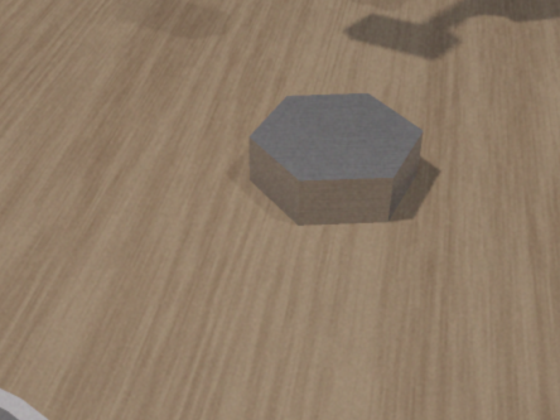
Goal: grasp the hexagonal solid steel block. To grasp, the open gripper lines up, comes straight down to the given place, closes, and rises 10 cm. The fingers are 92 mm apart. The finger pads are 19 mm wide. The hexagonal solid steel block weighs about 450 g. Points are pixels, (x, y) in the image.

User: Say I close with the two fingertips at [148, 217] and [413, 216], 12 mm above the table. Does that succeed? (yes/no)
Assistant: no
